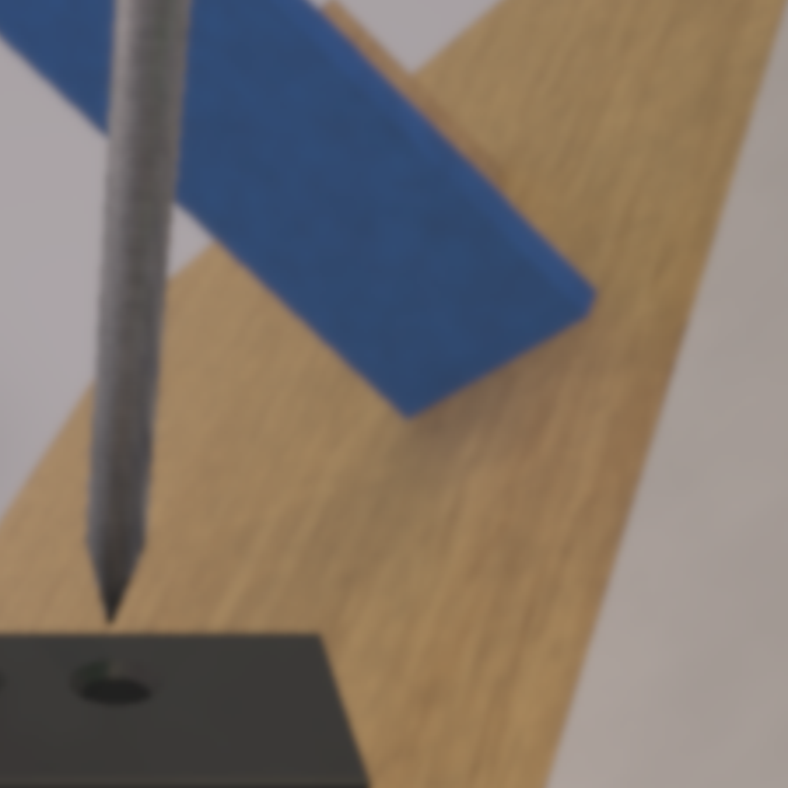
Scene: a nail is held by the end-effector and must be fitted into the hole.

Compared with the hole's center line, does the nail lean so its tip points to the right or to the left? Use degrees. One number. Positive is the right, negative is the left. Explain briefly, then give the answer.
Tip at [110, 622]
30 mm back along its center line: [140, 186]
If it were straight, that would be at [113, 178]
The difference has a component of 26.5 px to the right
At about 16.65 px/mm, that's 26.5 / 16.65 = 1.6 mm
Its tail end leans asin(1.6 / 30) = 3° that way, so its tip points to the left
So: -3
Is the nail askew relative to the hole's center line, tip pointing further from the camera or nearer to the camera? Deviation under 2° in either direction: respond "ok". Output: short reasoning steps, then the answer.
Tip at [110, 622]
30 mm back along its center line: [140, 186]
If it were straight, that would be at [113, 178]
The difference has a component of 5.5 px nearer to the camera
At about 2.66 px/mm, that's 5.5 / 2.66 = 2.1 mm
Its tail end leans asin(2.1 / 30) = 4° that way, so its tip points further from the camera
So: further
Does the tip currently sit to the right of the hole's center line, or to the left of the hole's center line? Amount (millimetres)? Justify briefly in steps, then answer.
Tip at [110, 622], hole at [115, 681]
Gap along the axis ≈ 5.2 mm
Pushed straight in, it lands at [109, 689]
Its miss has a component of 6.2 px to the left
Scale that way ≈ 14.13 px/mm
Offset = 6.2 / 14.13 = 0.4 mm
So: left, 0.4 mm
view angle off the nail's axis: 60°
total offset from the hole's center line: 1.2 mm
